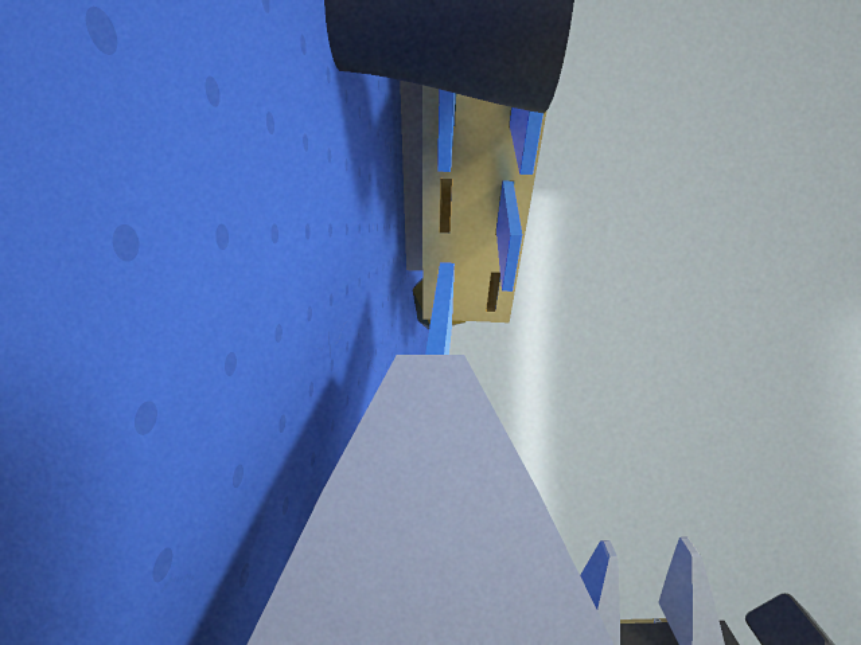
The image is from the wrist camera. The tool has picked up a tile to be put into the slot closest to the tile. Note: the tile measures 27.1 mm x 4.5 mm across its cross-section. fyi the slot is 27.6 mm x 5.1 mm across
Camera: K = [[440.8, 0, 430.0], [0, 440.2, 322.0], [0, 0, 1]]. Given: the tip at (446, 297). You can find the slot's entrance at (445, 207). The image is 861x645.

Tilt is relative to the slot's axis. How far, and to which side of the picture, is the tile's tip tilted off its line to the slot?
2° to the right

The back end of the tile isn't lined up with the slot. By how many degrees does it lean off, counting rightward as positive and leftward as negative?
-2°

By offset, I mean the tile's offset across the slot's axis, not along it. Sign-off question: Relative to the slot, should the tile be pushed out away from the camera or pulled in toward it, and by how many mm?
Out away from the camera, 7.9 mm

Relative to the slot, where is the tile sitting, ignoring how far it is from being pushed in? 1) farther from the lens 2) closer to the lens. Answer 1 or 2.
2

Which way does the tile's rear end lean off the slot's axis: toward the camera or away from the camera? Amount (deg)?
Toward, 2 degrees
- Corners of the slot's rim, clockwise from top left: (440, 178), (451, 179), (449, 232), (439, 232)
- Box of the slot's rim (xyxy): [439, 178, 451, 232]
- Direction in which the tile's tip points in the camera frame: [0.10, -0.65, 0.75]
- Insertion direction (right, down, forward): [0.06, -0.67, 0.74]
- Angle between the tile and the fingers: 6 degrees
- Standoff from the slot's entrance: 76.5 mm
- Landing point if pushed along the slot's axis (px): (452, 191)
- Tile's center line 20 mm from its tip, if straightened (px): (444, 339)
